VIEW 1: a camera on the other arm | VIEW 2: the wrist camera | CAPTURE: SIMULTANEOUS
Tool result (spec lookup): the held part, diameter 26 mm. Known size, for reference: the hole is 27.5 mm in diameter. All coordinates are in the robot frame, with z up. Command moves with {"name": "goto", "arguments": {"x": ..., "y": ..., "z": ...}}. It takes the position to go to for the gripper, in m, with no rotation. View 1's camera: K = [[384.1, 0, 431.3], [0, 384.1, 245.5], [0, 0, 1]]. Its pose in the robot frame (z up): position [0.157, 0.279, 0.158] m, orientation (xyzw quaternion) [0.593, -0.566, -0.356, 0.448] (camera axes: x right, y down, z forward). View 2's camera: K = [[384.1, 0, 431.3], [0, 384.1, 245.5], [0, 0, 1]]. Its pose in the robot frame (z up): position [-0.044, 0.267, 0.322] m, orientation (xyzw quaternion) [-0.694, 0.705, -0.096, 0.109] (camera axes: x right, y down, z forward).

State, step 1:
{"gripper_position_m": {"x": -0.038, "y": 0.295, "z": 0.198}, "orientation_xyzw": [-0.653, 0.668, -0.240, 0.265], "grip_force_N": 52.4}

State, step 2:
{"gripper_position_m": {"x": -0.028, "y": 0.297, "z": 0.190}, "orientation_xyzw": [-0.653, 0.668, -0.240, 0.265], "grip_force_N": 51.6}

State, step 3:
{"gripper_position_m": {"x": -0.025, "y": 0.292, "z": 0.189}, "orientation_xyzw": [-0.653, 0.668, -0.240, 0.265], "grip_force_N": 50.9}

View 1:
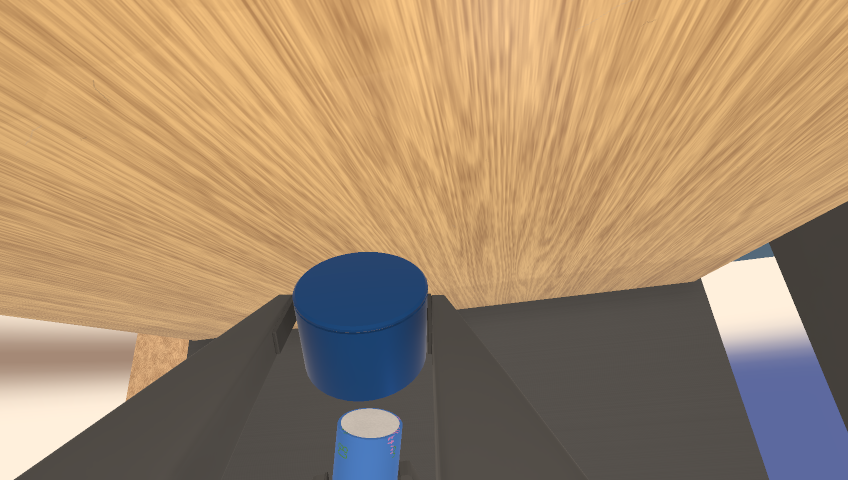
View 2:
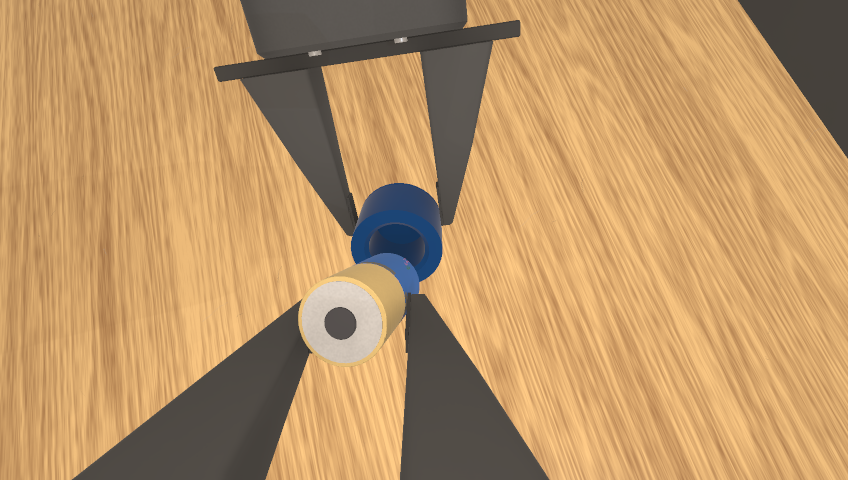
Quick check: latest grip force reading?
50.9 N

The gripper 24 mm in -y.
{"name": "goto", "arguments": {"x": -0.025, "y": 0.268, "z": 0.189}}

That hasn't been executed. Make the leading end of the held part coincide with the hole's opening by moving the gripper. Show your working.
Now at {"x": -0.025, "y": 0.292, "z": 0.189}
Move by {"x": 0.022, "y": 0.000, "z": -0.025}
x: -0.025 + 0.022 = -0.003
y: 0.292 + 0.000 = 0.292
z: 0.189 - 0.025 = 0.164
Final answer: {"name": "goto", "arguments": {"x": -0.003, "y": 0.292, "z": 0.164}}
